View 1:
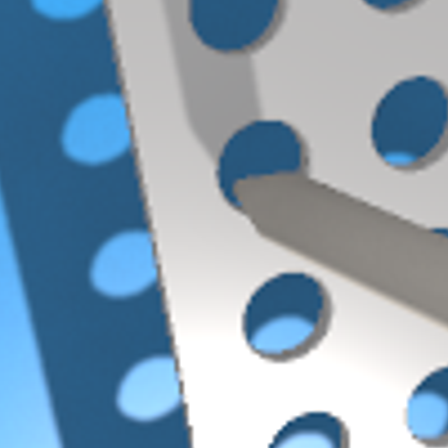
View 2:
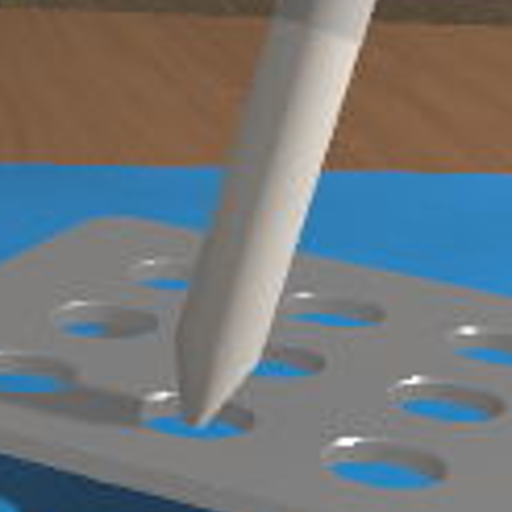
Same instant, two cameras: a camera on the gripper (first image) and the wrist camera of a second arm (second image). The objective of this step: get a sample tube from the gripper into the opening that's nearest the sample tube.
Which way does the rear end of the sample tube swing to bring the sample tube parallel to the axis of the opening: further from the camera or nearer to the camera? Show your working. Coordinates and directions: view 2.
If it were straight, the sample tube would be seen about 68° from end-on
It's seen about 81° from end-on
Its rear end leans 81 - 68 = 13° further from the camera, so its tip points nearer to the camera
So: Nearer

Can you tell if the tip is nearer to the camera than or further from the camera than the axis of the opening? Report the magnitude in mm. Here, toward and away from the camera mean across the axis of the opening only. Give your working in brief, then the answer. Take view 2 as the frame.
View 2: tip at (192, 424), opening at (194, 414)
View 1: tip at (240, 187), opening at (264, 168)
Let g be the gap along the axis, d the offset away from view 2's camera, and s the offset to the right in view 2
s ≈ -0.1 mm
In view 2 it looks -0.9 mm out along the axis: 0.93 g + 0.37 d = -0.9
In view 1 it looks 3.3 mm across the axis (down is positive): -0.94 d + 0.34 s = 3.3
Solving: g = 0.4 mm, d = -3.5 mm
So: 3.5 mm nearer

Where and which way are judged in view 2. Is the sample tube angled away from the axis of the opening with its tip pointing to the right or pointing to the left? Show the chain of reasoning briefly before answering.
Tip at (192, 424)
30 mm back along its center line: (292, 106)
If it were straight, that would be at (225, 101)
The difference has a component of 68.9 px to the right
At about 11.51 px/mm, that's 68.9 / 11.51 = 6.0 mm
Its rear end leans asin(6.0 / 30) = 12° that way, so its tip points to the left
So: Left

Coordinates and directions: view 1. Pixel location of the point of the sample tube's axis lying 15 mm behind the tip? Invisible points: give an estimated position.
(332, 230)

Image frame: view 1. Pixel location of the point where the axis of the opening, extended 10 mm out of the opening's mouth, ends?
(301, 194)

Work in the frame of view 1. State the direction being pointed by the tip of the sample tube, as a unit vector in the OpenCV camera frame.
[-0.54, -0.32, 0.78]

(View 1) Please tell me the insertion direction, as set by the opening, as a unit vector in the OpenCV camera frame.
[-0.27, -0.32, 0.91]

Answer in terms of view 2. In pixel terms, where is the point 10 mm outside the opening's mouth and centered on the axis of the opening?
(204, 314)

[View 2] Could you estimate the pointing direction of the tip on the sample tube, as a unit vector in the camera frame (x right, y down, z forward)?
[-0.29, 0.93, 0.25]

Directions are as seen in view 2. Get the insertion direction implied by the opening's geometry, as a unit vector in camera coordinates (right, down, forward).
[-0.08, 0.88, 0.46]

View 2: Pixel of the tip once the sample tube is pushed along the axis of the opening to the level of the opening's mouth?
(192, 428)

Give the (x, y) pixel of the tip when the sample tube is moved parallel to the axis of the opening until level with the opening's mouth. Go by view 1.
(239, 186)

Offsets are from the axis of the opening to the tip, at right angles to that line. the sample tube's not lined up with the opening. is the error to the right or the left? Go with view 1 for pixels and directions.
to the left

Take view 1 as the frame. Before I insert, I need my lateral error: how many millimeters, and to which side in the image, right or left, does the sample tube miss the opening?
3.0 mm, left

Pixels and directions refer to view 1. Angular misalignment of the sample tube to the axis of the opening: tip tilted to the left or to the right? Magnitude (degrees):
17° left

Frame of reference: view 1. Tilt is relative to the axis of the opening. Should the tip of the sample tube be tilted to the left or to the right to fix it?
The tip should be tilted to the right.
